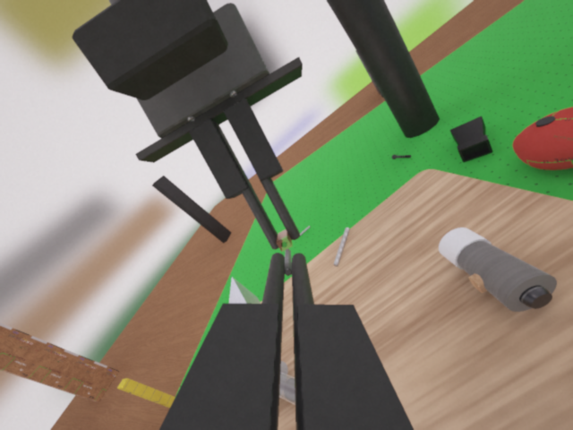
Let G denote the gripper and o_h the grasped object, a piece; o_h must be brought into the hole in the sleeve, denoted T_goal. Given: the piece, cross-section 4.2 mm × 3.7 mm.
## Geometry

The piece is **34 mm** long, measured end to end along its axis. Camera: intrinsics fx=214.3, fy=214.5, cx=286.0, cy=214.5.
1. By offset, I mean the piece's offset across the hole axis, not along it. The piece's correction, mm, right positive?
-3 mm
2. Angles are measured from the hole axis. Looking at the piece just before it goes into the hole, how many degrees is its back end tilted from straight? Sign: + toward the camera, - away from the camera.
+3°
